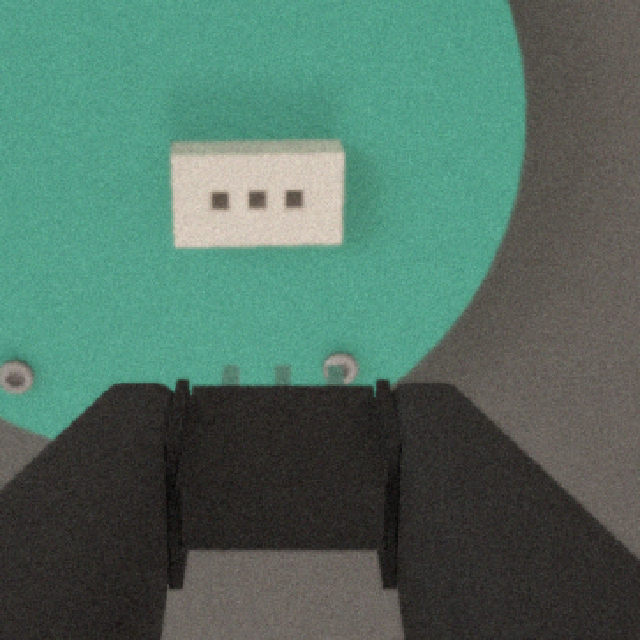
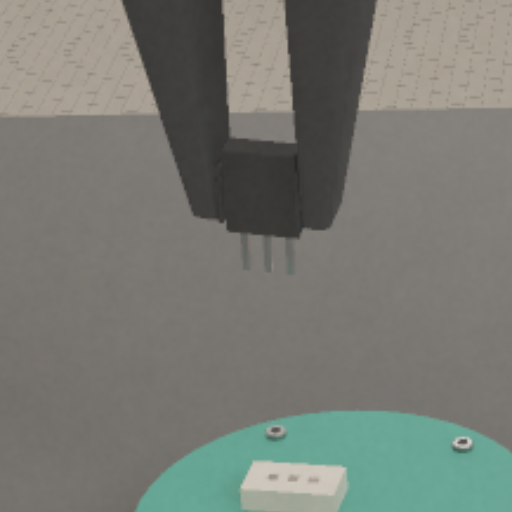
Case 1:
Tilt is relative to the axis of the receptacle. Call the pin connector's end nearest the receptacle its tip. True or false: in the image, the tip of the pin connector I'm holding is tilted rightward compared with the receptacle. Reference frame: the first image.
True
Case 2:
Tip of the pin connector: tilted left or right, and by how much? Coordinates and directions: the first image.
Right by 2.8°
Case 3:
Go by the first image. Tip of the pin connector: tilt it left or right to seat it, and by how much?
Left by 2.8°
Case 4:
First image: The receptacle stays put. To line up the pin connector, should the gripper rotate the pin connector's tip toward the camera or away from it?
Rotate the tip 6.1° toward the camera.
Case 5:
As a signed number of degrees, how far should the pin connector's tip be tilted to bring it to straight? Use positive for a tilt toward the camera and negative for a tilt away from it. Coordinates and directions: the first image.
+6.1°
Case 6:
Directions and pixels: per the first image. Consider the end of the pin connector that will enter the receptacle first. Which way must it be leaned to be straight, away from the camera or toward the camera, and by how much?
Toward the camera, 6.1°
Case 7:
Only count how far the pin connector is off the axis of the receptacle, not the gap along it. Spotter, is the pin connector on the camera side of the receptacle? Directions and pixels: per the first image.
Yes
